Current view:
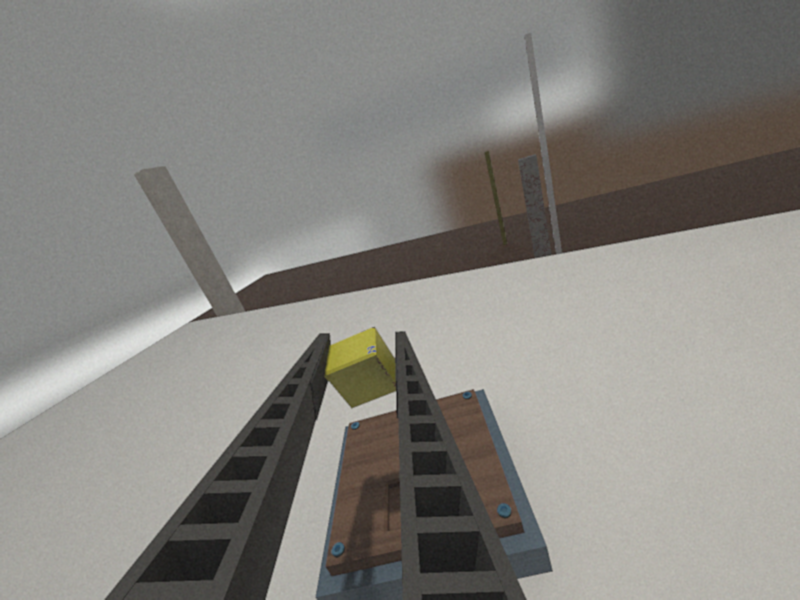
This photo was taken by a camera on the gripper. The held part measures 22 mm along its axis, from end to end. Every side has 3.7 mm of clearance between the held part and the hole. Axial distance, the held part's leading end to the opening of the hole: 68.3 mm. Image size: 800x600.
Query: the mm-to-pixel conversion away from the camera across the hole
1.8
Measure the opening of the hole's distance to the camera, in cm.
19.1 cm
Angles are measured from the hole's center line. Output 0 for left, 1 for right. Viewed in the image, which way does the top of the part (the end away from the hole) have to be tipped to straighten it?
1
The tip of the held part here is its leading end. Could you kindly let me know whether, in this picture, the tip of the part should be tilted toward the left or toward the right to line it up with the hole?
The tip should be tilted toward the left.
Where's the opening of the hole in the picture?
[414, 497]
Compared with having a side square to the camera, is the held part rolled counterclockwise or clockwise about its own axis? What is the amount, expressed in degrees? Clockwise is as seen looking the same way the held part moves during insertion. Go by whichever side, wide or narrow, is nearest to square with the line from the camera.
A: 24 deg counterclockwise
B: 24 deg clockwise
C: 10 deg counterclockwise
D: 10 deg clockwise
B
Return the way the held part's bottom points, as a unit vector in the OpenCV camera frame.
[0.41, 0.75, 0.52]
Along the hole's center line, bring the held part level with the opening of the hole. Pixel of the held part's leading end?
[422, 495]
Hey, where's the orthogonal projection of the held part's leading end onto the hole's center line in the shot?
[366, 388]
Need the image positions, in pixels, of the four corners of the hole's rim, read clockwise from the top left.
[387, 483], [439, 469], [446, 515], [386, 529]
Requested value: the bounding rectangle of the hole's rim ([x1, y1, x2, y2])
[386, 469, 446, 529]
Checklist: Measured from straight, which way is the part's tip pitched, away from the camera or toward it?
The tip is pitched 8° away from the camera.
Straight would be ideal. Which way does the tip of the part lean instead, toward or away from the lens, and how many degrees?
Away from the lens, 8°
